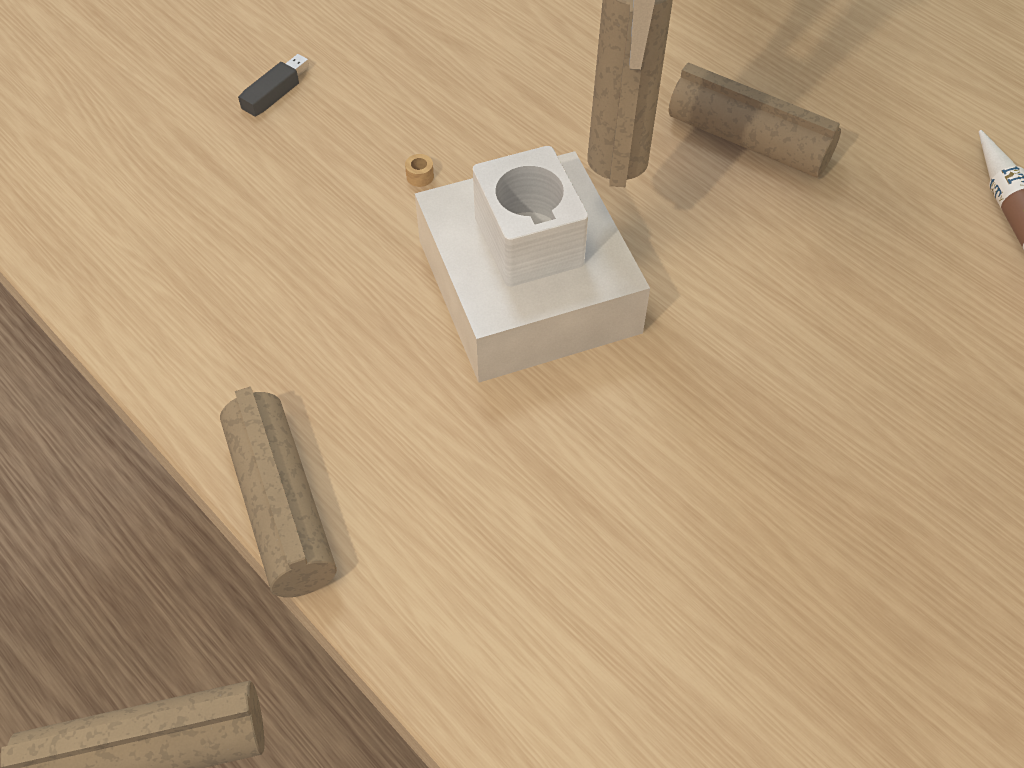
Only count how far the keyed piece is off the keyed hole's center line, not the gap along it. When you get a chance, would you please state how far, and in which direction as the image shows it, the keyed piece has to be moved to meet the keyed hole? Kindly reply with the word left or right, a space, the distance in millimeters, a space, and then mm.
left 40.1 mm

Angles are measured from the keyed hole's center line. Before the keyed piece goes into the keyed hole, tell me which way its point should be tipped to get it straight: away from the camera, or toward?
Away

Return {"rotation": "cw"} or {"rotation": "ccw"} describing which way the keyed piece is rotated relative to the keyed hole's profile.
{"rotation": "cw"}

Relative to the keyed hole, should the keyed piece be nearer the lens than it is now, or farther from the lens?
Nearer
